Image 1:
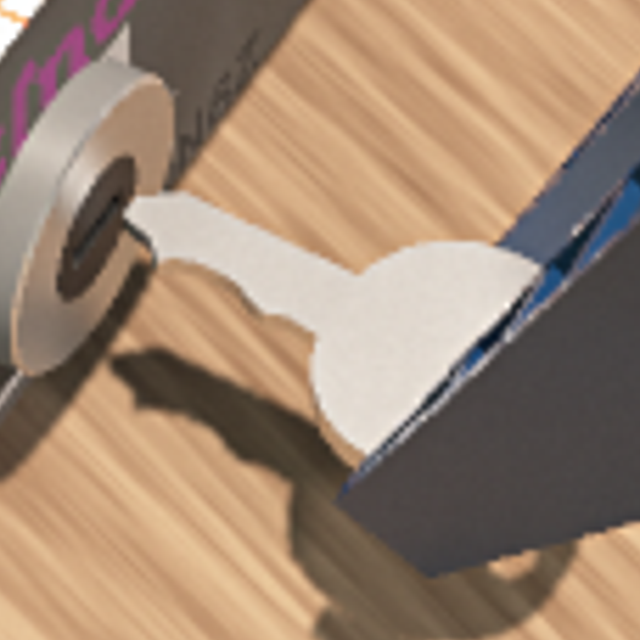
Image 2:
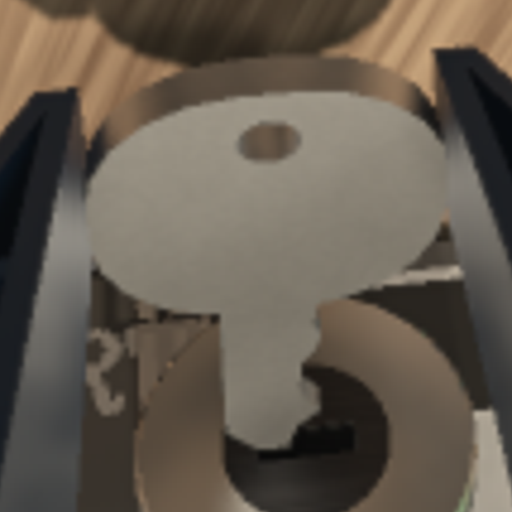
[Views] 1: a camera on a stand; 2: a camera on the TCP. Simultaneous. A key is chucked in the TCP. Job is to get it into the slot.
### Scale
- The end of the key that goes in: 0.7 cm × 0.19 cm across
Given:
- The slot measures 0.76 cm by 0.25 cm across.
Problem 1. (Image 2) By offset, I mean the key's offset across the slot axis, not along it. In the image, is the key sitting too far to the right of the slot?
No
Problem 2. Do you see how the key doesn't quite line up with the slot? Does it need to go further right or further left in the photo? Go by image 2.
It needs to go further right.
